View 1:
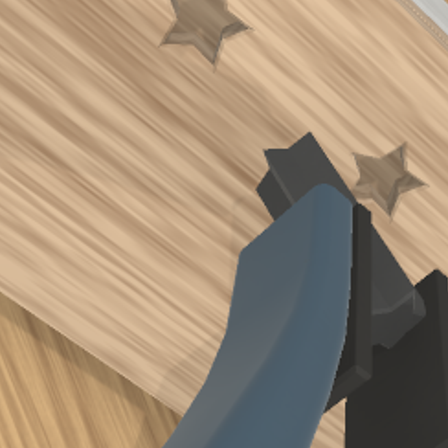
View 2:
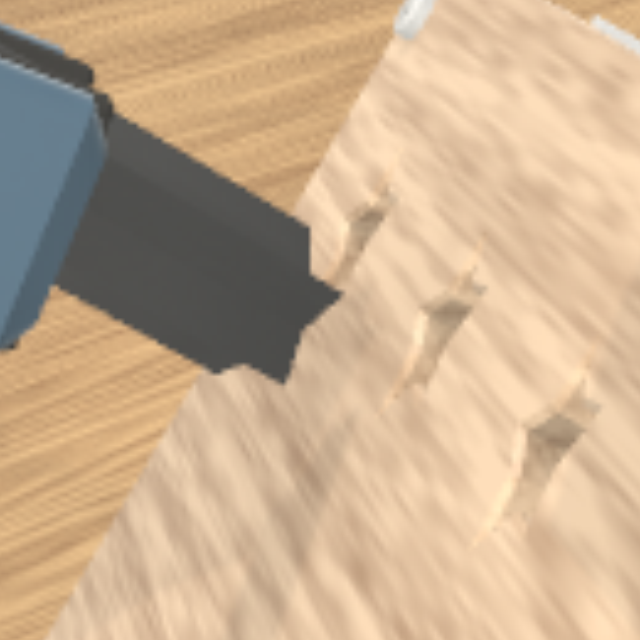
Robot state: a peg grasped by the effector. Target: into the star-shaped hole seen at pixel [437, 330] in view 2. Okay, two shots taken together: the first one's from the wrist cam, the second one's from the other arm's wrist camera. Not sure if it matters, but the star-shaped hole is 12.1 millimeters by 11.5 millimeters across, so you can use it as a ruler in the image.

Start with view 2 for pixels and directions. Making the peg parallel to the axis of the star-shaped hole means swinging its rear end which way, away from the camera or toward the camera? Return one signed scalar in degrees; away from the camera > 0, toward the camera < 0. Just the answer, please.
27

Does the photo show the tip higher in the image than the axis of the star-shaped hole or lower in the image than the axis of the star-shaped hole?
Lower

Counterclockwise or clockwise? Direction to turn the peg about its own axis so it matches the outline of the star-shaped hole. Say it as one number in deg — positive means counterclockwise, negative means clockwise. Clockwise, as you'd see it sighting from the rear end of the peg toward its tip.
-1

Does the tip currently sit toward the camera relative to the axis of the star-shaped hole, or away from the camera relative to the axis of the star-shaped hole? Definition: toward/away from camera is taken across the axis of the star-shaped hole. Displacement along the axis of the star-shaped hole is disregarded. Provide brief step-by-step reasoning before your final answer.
View 2: tip at (281, 314), star-shaped hole at (437, 330)
View 1: tip at (289, 163), star-shaped hole at (383, 181)
Let g be the gap along the axis, d the offset away from view 2's camera, and s the offset downward in view 2
s ≈ 3.9 mm
In view 2 it looks 9.5 mm out along the axis: 0.97 g + 0.23 d = 9.5
In view 1 it looks -5.4 mm out along the axis: 0.45 g - 0.7 d + 0.56 s = -5.4
Solving: g = 6.3 mm, d = 14.9 mm
Answer: Away
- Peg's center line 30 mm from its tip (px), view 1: (383, 311)
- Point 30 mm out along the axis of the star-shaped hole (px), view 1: (406, 285)
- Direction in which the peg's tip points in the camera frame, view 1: [-0.43, -0.66, 0.61]
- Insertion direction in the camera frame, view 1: [-0.09, -0.48, 0.87]
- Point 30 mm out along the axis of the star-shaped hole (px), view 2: (21, 99)
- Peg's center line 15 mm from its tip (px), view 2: (121, 223)
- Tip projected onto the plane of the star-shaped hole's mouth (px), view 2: (361, 358)
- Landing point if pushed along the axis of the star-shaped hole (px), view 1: (288, 145)
